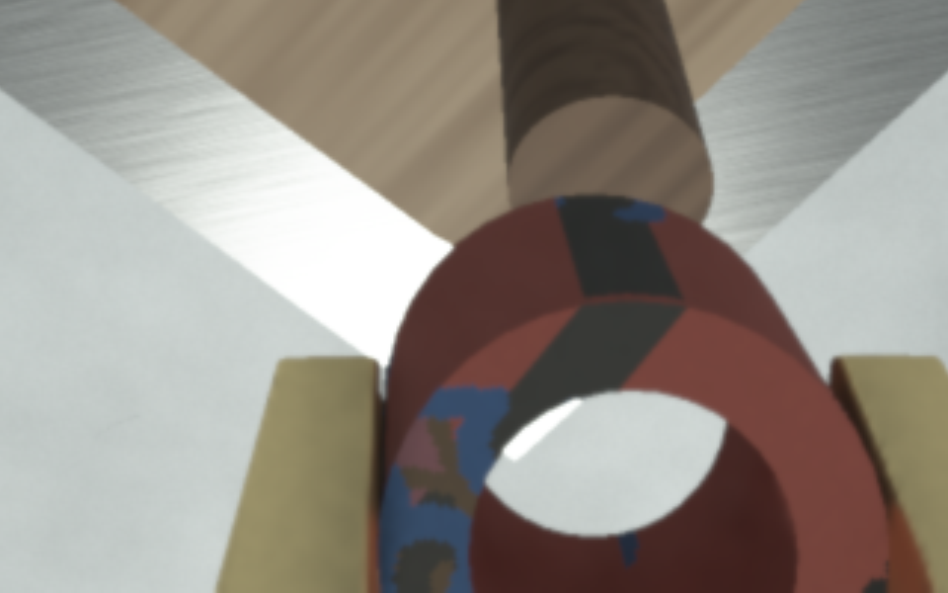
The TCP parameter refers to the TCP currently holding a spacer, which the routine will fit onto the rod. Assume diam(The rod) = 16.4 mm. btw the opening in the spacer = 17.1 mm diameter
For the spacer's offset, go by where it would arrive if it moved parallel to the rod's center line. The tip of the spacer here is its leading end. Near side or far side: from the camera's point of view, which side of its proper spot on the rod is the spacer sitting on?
Near side
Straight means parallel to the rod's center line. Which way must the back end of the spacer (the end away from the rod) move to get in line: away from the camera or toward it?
Away from the camera
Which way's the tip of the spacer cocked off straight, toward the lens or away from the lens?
Away
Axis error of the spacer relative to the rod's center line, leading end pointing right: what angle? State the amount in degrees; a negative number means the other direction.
-4
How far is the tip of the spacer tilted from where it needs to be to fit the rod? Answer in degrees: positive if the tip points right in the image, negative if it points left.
-4°
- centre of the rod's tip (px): [610, 186]
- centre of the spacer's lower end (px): [591, 401]
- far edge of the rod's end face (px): [622, 272]
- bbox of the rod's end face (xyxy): [507, 96, 713, 272]
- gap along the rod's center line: 24.9 mm
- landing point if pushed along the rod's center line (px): [563, 167]
